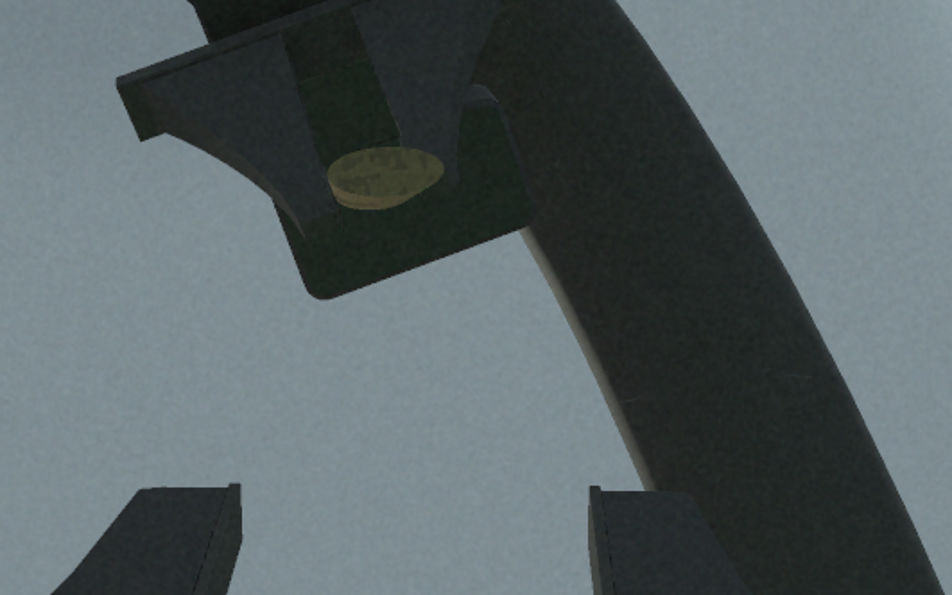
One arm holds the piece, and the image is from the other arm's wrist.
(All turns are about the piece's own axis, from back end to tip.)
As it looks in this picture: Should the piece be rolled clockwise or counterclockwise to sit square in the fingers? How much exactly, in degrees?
counterclockwise, 18 degrees
